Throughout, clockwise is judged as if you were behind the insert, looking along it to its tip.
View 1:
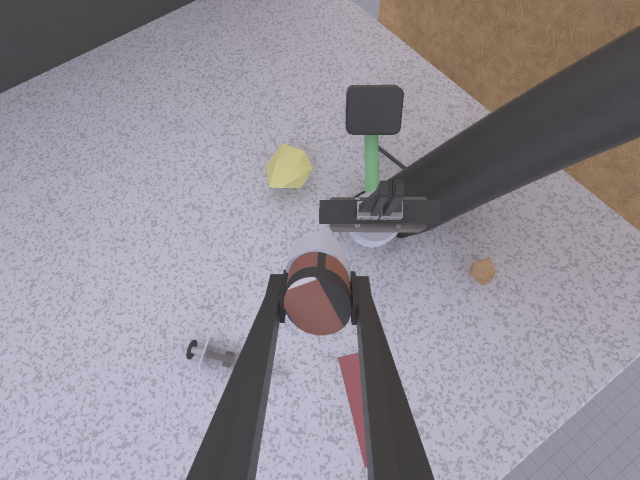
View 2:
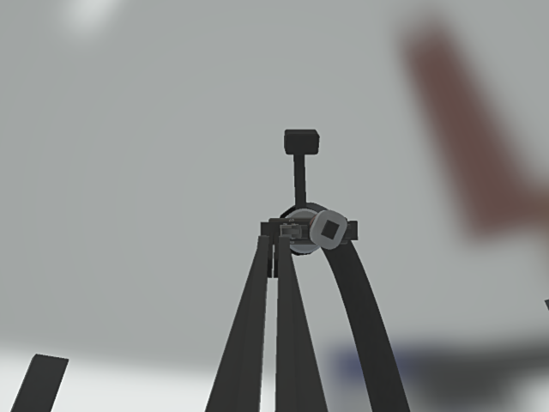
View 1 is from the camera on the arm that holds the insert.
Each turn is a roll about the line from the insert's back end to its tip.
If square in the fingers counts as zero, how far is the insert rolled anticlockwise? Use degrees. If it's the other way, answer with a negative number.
+25.2
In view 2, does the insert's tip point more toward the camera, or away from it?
toward
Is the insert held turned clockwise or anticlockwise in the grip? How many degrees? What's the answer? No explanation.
25.2° anticlockwise
